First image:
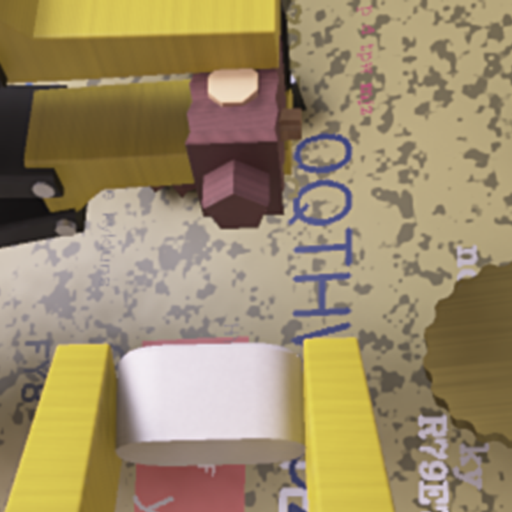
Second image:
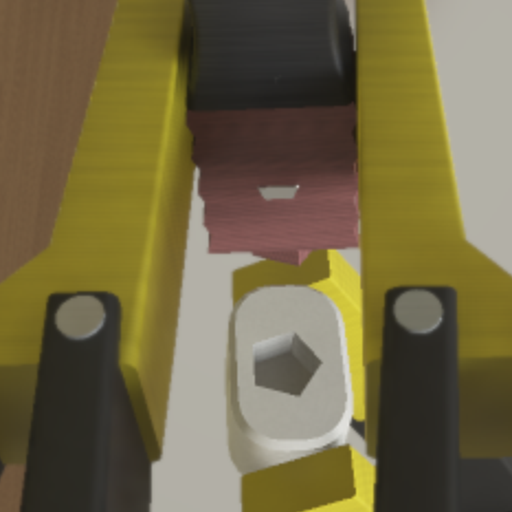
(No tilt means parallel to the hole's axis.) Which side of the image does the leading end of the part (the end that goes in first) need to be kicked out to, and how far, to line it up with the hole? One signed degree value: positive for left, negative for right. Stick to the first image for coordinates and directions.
-2.8°
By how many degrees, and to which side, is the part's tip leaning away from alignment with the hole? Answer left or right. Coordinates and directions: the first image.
2.8 degrees, left
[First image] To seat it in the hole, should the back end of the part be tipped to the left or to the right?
left
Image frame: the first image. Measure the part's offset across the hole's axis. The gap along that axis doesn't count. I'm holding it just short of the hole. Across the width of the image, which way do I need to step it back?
To the left.
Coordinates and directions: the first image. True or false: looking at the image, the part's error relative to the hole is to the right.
True
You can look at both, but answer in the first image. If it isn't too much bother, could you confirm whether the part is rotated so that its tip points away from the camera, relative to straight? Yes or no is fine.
No
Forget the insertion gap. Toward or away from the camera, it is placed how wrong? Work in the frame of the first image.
Too far away from the camera
